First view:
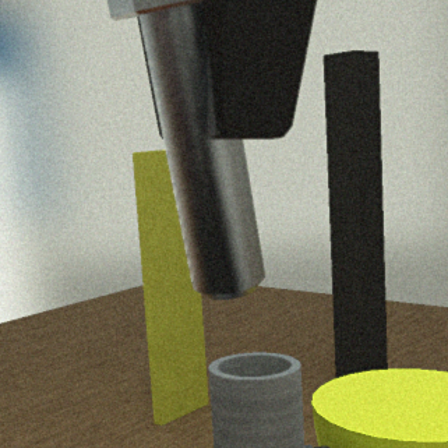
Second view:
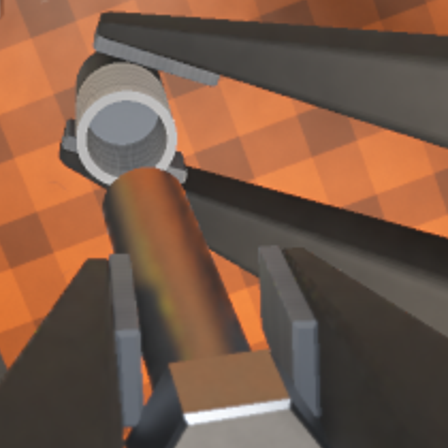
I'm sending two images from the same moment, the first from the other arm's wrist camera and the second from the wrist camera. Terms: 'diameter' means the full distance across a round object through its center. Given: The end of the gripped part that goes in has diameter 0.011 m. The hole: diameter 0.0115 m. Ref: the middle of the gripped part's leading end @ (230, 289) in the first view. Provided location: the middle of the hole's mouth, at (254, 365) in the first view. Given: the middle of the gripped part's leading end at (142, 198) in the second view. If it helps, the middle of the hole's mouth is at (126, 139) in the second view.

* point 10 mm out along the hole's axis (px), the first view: (250, 302)
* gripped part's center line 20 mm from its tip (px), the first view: (206, 159)
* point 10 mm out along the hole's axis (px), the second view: (130, 164)
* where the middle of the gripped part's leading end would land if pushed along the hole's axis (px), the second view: (136, 164)
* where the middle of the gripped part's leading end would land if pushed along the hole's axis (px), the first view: (235, 371)

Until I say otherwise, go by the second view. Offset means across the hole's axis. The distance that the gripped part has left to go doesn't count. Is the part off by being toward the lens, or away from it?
Away from the lens, 3.9 mm.

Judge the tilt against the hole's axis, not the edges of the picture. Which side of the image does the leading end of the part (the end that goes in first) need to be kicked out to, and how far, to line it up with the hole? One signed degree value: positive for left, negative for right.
-5°

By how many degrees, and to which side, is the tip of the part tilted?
5° to the left

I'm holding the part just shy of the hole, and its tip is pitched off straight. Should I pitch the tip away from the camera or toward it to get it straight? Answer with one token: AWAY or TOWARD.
AWAY

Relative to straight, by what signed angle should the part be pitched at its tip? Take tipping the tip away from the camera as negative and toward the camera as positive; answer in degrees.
-10°

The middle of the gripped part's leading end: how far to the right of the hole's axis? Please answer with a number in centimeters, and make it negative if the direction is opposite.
0.08

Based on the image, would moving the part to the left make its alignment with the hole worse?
No

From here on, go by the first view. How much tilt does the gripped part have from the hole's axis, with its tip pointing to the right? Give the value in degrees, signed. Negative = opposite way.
6

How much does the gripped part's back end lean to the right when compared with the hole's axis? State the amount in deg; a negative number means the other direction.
-6
